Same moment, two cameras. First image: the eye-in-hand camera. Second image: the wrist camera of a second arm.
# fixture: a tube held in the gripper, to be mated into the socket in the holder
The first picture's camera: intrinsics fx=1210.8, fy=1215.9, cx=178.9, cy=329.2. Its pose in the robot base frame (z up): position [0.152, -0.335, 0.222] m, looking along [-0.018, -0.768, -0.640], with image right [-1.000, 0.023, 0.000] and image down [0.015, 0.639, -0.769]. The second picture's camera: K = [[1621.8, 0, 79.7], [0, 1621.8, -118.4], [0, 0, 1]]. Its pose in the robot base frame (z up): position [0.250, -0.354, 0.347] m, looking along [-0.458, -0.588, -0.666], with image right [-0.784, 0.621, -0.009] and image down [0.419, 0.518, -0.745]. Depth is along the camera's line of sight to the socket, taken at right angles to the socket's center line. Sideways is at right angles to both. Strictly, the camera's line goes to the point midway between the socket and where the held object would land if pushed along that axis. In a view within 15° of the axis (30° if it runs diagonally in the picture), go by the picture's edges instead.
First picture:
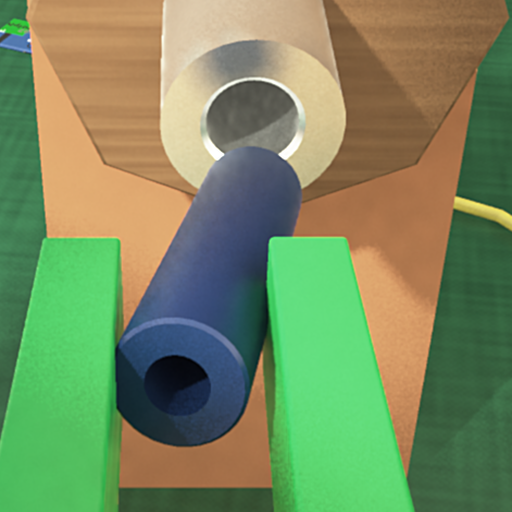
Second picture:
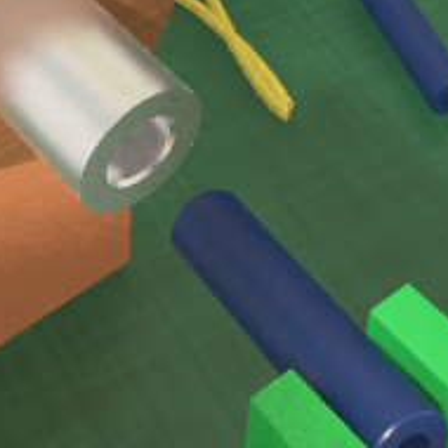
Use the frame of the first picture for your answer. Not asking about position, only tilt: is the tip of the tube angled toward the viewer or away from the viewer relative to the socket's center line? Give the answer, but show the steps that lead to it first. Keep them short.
Tip at [252, 195]
50 mm back along its center line: [184, 367]
If it were straight, that would be at [276, 485]
The difference has a component of 106.1 px toward the viewer
At about 7.71 px/mm, that's 106.1 / 7.71 = 13.8 mm
Its rear end leans asin(13.8 / 50) = 16° that way, so its tip points away from the viewer
=> away
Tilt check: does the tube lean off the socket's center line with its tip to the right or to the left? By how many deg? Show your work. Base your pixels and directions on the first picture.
Tip at [252, 195]
50 mm back along its center line: [184, 367]
If it were straight, that would be at [276, 485]
The difference has a component of 78.3 px to the left
At about 10.7 px/mm, that's 78.3 / 10.7 = 7.3 mm
Its rear end leans asin(7.3 / 50) = 8° that way, so its tip points to the right
=> right, 8°
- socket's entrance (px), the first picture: [252, 125]
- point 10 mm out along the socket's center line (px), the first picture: [256, 163]
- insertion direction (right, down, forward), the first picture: [0.00, -0.64, 0.77]
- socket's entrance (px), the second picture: [142, 151]
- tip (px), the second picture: [207, 224]
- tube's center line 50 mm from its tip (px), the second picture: [393, 434]
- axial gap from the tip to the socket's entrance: 17.5 mm
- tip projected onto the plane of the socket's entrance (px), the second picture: [137, 154]
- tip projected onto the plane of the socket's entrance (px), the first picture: [246, 125]
